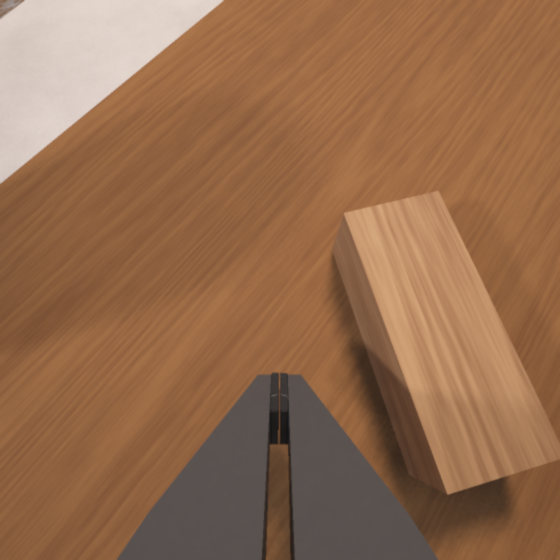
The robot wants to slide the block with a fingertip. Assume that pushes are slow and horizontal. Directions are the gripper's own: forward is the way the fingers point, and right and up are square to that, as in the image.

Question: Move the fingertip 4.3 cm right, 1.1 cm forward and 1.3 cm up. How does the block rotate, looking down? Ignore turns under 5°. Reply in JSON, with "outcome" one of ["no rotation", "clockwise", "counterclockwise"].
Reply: {"outcome": "no rotation"}

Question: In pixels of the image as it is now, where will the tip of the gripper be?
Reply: [420, 330]

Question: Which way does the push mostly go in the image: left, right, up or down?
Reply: right

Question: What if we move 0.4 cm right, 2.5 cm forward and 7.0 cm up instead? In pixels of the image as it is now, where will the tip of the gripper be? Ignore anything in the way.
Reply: [295, 131]

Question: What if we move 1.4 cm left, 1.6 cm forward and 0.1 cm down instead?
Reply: [237, 359]

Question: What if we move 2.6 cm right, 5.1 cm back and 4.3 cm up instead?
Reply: [515, 352]

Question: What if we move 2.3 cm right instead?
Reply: [359, 388]
